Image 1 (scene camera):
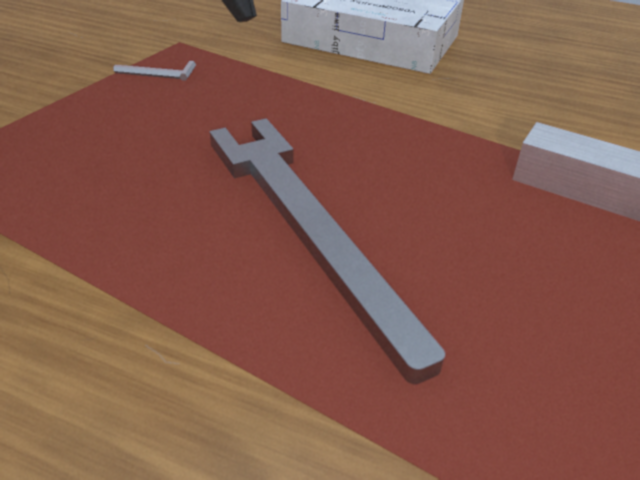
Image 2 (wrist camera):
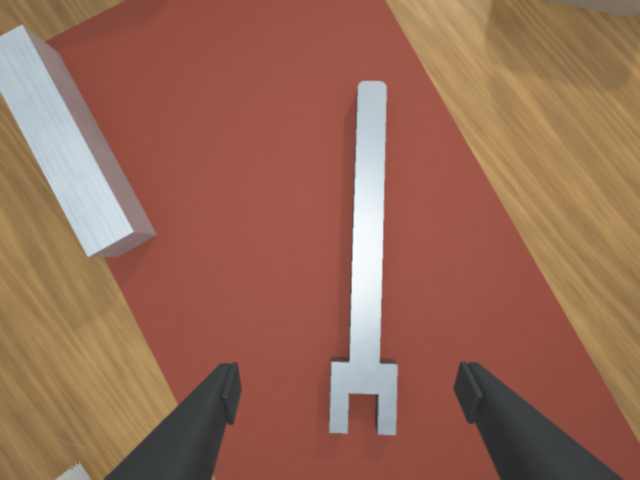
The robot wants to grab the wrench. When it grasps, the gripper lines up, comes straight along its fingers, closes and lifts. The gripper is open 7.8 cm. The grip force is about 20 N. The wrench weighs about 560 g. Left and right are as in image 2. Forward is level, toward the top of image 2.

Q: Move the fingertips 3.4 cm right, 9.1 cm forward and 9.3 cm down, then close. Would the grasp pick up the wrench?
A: No.

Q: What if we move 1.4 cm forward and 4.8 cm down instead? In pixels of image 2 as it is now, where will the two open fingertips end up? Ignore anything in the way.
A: (263, 312) and (416, 312)
